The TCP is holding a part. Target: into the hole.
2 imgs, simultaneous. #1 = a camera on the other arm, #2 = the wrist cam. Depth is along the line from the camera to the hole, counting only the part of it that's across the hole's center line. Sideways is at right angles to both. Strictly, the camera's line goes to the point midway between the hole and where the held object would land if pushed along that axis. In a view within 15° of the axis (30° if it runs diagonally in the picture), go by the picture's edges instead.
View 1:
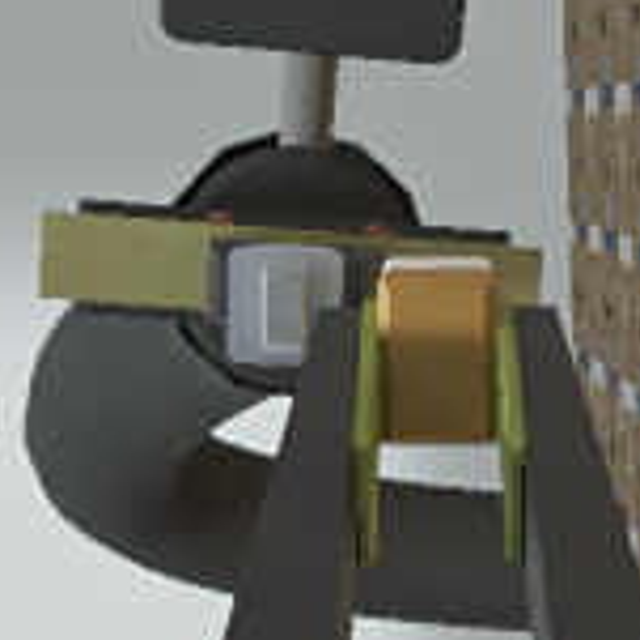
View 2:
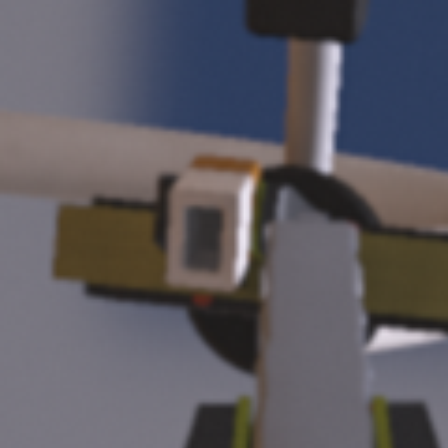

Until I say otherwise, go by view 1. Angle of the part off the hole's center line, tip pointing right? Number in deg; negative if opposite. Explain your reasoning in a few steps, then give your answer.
Tip at (283, 311)
50 mm back along its center line: (288, 294)
If it were straight, that would be at (320, 271)
The difference has a component of 31.9 px left
At about 7.74 px/mm, that's 31.9 / 7.74 = 4.1 mm
Its rear end leans asin(4.1 / 50) = 5° that way, so its tip points right
Final answer: +5

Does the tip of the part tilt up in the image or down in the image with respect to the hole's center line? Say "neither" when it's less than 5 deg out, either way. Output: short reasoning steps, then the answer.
Tip at (283, 311)
50 mm back along its center line: (288, 294)
If it were straight, that would be at (320, 271)
The difference has a component of 22.2 px down in the image
At about 7.75 px/mm, that's 22.2 / 7.75 = 2.9 mm
Its rear end leans asin(2.9 / 50) = 3° that way, so its tip points up in the image
Final answer: neither

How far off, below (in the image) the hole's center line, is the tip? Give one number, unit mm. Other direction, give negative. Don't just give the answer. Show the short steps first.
Tip at (283, 311), hole at (438, 330)
Gap along the axis ≈ 0.4 mm
Pushed straight in, it lands at (283, 311)
Its miss has a component of 19.7 px up in the image
Scale that way ≈ 10.18 px/mm
Offset = 19.7 / 10.18 = 1.9 mm
Final answer: -1.9

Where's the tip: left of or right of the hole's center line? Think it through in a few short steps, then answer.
Tip at (283, 311), hole at (438, 330)
Gap along the axis ≈ 0.4 mm
Pushed straight in, it lands at (283, 311)
Its miss has a component of 154.7 px left
Scale that way ≈ 10.19 px/mm
Offset = 154.7 / 10.19 = 15.2 mm
Final answer: left

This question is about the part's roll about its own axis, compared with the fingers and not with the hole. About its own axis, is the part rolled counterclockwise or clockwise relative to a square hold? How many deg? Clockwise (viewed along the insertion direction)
2 deg clockwise
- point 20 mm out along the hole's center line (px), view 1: (437, 310)
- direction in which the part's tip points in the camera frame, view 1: [0.13, 0.09, -0.99]
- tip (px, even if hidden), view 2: (310, 237)
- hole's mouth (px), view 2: (203, 239)
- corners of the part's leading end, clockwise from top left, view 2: (299, 215), (322, 216), (320, 259), (298, 258)
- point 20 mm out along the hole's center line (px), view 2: (181, 280)
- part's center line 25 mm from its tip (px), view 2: (310, 301)
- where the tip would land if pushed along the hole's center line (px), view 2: (310, 236)

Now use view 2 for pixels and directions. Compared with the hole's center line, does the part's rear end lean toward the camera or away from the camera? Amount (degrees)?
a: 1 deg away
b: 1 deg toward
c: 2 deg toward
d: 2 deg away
d

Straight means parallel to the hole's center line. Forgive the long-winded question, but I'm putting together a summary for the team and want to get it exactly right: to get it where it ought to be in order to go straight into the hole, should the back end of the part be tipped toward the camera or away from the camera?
Toward

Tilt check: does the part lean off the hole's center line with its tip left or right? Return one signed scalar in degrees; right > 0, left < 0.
-6

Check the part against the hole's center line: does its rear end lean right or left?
right
